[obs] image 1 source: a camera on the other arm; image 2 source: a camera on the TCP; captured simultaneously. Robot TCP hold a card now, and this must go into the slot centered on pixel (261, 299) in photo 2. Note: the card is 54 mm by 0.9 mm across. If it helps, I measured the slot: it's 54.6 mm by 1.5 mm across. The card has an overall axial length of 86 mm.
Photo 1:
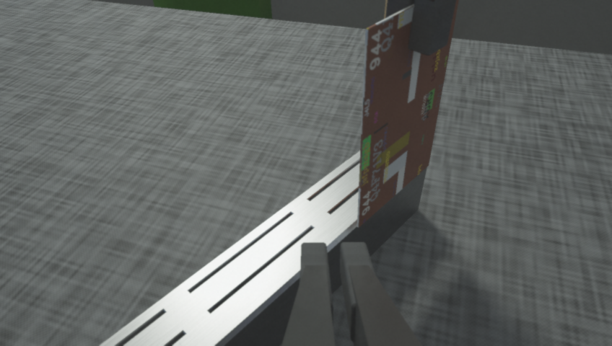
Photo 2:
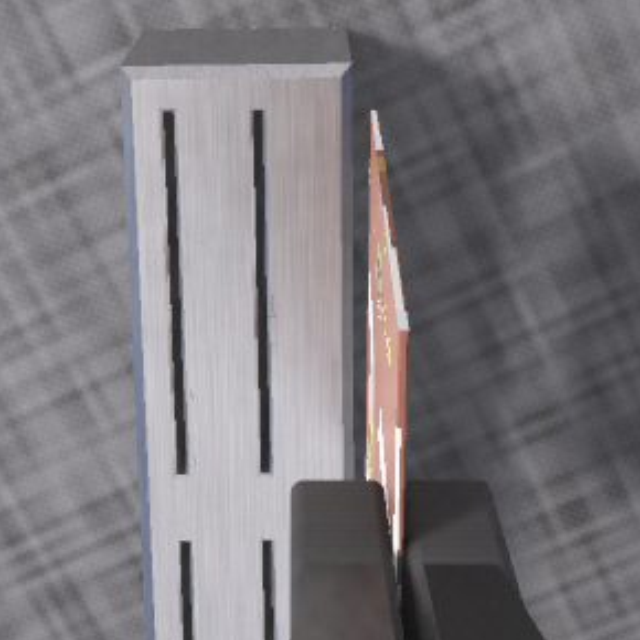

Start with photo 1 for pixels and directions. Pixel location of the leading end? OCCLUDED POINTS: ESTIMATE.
(395, 194)
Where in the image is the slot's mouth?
(366, 181)
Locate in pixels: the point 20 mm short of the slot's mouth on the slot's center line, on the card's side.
(369, 148)
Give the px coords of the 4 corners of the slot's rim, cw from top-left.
(329, 211), (397, 155), (399, 156), (331, 212)
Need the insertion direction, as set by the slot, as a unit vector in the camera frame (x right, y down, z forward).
[0.03, 0.75, 0.66]
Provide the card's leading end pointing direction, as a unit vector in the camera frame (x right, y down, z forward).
[0.05, 0.75, 0.65]
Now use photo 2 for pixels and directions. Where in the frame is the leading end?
(371, 297)
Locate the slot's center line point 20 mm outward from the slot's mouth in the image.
(258, 348)
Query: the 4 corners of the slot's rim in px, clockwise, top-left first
(252, 117), (263, 117), (270, 469), (260, 469)
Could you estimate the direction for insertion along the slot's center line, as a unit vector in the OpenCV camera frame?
[0.01, -0.27, 0.96]
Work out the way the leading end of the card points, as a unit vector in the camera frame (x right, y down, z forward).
[0.02, -0.29, 0.96]
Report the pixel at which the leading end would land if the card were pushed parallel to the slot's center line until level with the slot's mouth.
(370, 294)
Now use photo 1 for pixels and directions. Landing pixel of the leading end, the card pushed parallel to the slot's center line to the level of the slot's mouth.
(395, 196)
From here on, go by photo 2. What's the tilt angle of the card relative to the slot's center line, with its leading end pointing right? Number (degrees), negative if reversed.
1
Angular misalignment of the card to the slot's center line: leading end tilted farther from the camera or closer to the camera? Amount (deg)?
Closer, 1°
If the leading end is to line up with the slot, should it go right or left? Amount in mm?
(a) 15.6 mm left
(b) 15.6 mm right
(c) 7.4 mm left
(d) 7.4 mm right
a
